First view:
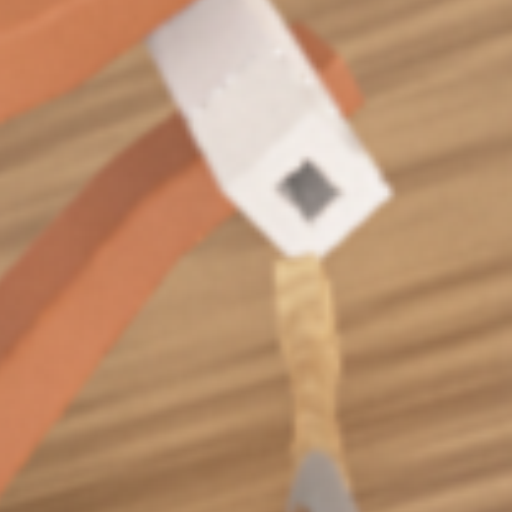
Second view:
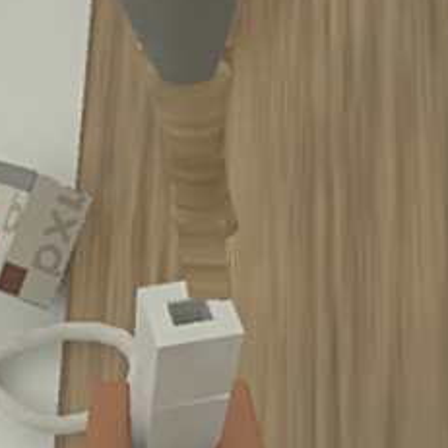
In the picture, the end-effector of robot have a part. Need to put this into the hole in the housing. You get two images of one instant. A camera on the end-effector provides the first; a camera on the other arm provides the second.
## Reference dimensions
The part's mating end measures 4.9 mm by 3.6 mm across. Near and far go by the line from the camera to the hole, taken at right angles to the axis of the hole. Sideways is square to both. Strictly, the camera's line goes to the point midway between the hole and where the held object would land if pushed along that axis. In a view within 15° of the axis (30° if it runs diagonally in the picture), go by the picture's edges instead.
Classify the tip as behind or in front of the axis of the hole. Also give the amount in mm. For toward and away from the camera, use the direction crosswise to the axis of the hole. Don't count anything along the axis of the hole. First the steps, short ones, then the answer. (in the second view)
The second view: tip at (211, 289), hole at (190, 310)
The first view: tip at (302, 276), hole at (308, 192)
Let g be the gap along the axis, d the offset away from the second view's camera, and s the offset to the right in the second view
s ≈ 2.2 mm
In the second view it looks 2.7 mm out along the axis: 0.67 g + 0.74 d - 0.01 s = 2.7
In the first view it looks -4.0 mm across the axis (right is positive): 0.98 d - 0.19 s = -4.0
Solving: g = 8.1 mm, d = -3.7 mm
So: 3.7 mm in front
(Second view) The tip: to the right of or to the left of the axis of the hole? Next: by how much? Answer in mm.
2.2 mm right
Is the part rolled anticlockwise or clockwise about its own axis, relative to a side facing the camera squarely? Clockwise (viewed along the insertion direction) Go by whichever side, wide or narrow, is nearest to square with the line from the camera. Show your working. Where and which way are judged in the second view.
Across its tip, its midline runs from (194, 288) to (228, 290)
Square to the camera, that would run from (194, 291) to (228, 287)
So it's rolled about 12° clockwise
So: Clockwise
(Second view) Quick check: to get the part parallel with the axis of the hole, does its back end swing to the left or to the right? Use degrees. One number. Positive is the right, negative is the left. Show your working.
Tip at (211, 289)
30 mm back along its center line: (189, 99)
If it were straight, that would be at (250, 54)
The difference has a component of 52.5 px to the left
At about 11.55 px/mm, that's 52.5 / 11.55 = 4.5 mm
Its back end leans asin(4.5 / 30) = 9° that way, so its tip points to the right
So: +9
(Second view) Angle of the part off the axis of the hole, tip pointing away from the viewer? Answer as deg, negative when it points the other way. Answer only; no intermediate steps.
+12
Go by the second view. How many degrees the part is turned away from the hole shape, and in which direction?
23° clockwise
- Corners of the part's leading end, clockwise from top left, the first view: (279, 260), (313, 250), (326, 292), (292, 302)
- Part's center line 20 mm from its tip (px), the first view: (313, 391)
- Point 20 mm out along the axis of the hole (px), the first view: (378, 311)
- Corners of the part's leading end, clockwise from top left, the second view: (196, 277), (229, 279), (227, 301), (192, 299)
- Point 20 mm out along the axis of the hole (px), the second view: (207, 187)
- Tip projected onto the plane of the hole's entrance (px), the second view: (203, 334)
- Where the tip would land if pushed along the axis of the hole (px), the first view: (277, 229)
